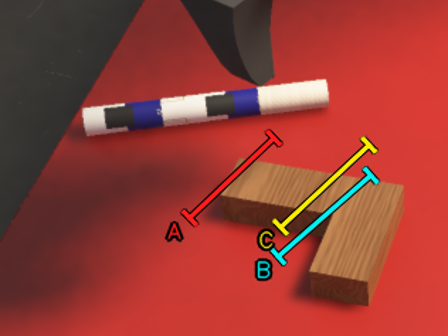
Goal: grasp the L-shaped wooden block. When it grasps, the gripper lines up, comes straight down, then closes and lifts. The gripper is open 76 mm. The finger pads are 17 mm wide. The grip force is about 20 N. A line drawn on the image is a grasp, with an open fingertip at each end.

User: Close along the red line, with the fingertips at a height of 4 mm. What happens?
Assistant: A finger catches its edge, and pushes it aside.
